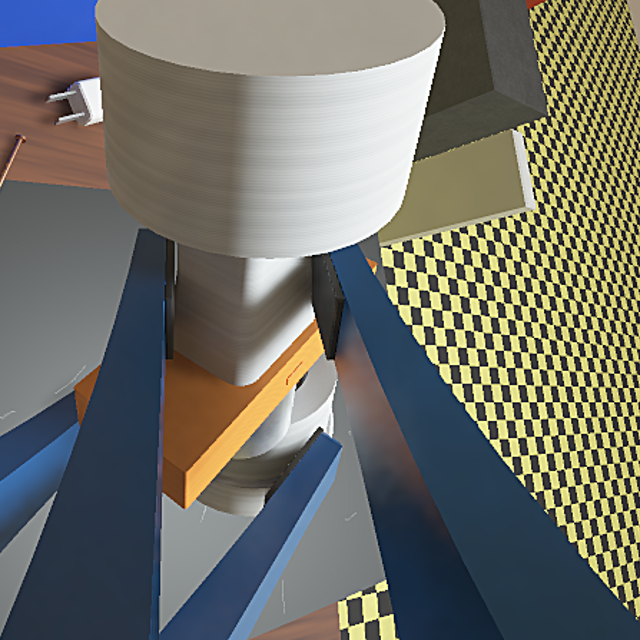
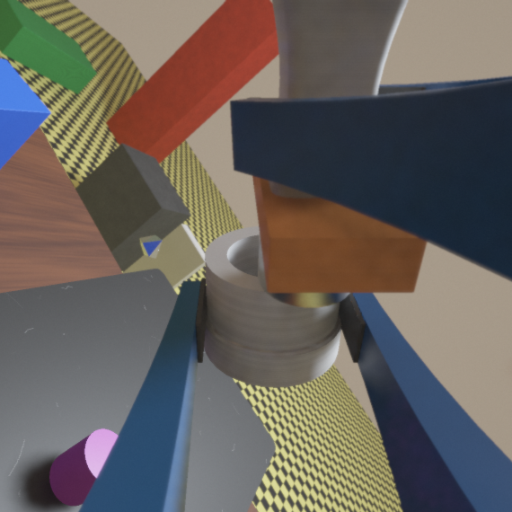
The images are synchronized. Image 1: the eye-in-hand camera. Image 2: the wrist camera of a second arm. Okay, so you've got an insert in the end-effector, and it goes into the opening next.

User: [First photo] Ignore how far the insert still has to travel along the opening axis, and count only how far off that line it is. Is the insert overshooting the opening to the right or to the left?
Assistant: left

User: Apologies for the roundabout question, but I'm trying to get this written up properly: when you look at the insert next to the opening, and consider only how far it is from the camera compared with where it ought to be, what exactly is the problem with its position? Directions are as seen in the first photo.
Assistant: It's too close to the camera

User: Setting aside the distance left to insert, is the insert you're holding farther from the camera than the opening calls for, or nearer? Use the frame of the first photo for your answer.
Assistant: Nearer
